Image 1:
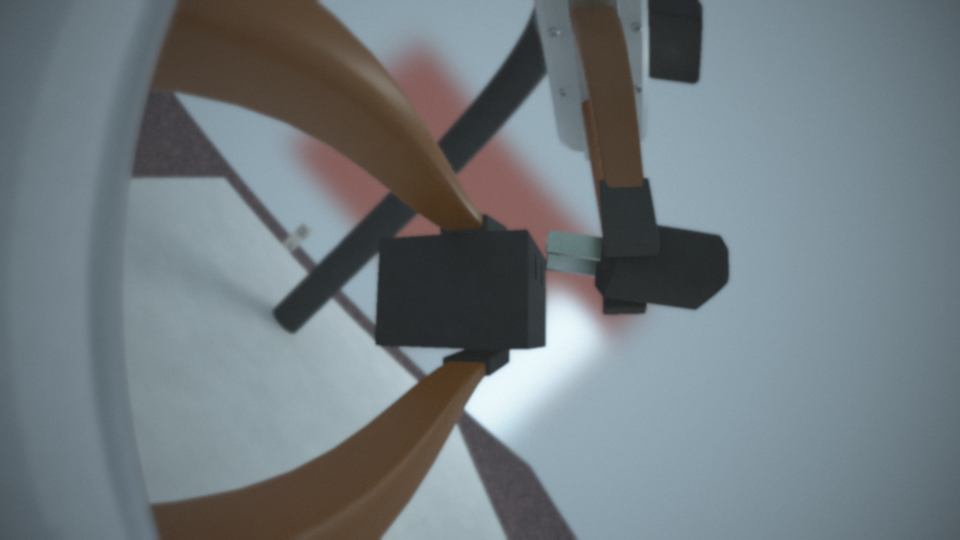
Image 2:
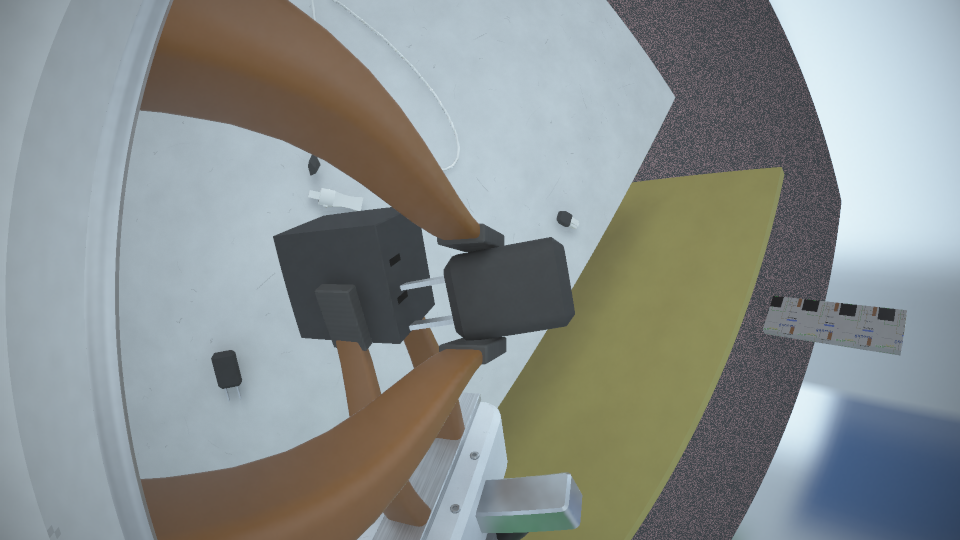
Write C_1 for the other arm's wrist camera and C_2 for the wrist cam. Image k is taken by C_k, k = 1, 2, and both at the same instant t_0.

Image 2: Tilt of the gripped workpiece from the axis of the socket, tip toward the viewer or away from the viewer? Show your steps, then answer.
If it were straight, the gripped workpiece would be seen about 62° from end-on
It's seen about 69° from end-on
Its tail end leans 69 - 62 = 7° away from the viewer, so its tip points toward the viewer
Answer: toward
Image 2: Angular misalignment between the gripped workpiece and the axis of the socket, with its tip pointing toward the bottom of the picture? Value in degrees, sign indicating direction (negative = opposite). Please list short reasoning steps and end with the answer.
Tip at (407, 306)
50 mm back along its center line: (567, 279)
If it were straight, that would be at (569, 304)
The difference has a component of 25.4 px toward the top of the picture
At about 3.51 px/mm, that's 25.4 / 3.51 = 7.2 mm
Its tail end leans asin(7.2 / 50) = 8° that way, so its tip points toward the bottom of the picture
Answer: 8
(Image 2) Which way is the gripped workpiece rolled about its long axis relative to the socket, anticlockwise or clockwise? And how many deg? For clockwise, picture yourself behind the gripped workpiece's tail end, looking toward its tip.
11 degrees clockwise
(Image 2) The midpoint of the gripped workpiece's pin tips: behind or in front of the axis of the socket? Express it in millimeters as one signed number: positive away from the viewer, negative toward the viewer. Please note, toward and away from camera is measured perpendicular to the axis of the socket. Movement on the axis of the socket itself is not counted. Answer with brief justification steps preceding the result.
Image 2: tip at (407, 306), socket at (398, 278)
Image 1: tip at (546, 250), socket at (538, 270)
Let g be the gap along the axis, d the offset away from image 2's camera, and s the offset downward in image 2
s ≈ 8.7 mm
In image 2 it looks 2.3 mm out along the axis: 0.88 g + 0.48 d - 0.02 s = 2.3
In image 1 it looks -5.5 mm across the axis (down is positive): 0.85 d - 0.53 s = -5.5
Solving: g = 3.4 mm, d = -1.0 mm
Answer: -1.0
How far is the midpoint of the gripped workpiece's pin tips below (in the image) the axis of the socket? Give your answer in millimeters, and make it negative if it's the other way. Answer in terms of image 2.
8.7
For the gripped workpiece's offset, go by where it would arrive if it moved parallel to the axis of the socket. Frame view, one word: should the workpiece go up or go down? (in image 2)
up
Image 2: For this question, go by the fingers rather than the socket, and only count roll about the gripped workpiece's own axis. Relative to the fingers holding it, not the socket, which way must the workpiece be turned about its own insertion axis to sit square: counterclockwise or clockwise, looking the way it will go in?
Clockwise
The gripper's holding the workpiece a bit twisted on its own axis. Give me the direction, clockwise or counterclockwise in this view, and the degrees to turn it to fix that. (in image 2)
Clockwise, 11°
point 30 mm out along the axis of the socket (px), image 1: (638, 267)
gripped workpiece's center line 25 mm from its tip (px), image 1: (633, 263)
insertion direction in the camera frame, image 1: [-0.96, 0.03, 0.27]
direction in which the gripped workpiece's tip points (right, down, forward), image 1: [-0.97, -0.14, 0.21]
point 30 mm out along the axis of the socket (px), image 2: (489, 276)
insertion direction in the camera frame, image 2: [-0.95, 0.03, 0.30]
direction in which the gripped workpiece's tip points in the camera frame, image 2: [-0.97, 0.17, 0.18]
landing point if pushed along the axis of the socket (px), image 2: (397, 306)
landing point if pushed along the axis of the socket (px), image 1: (534, 251)
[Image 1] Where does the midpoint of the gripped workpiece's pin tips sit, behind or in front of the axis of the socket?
in front
